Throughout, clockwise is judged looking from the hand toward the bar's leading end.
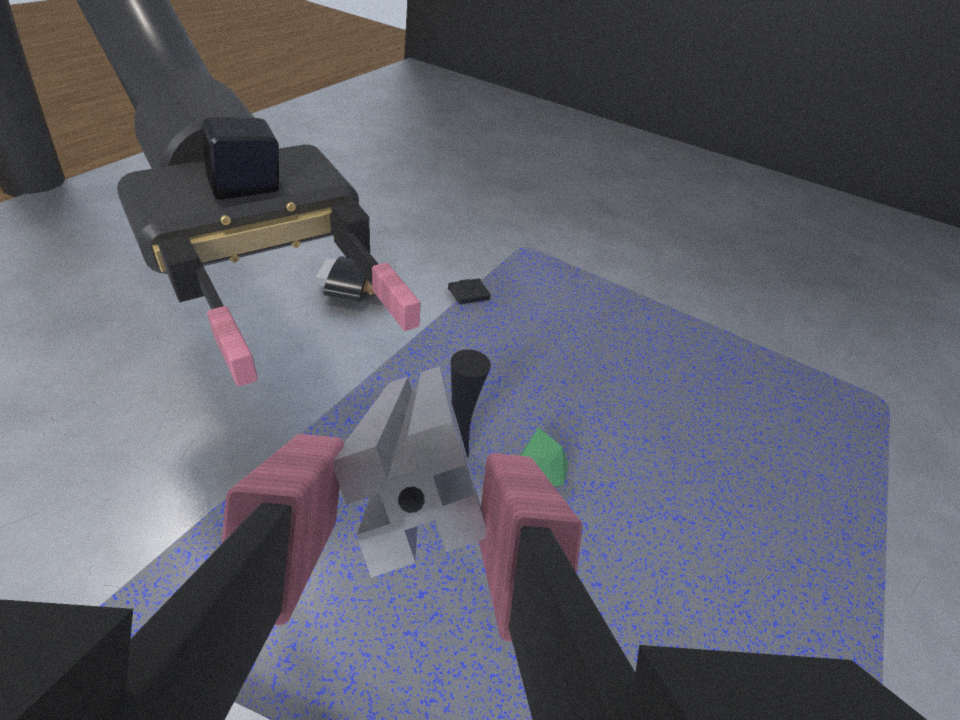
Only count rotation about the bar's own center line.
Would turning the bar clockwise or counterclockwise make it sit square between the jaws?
Clockwise

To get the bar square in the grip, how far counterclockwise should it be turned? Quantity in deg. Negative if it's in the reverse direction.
-24
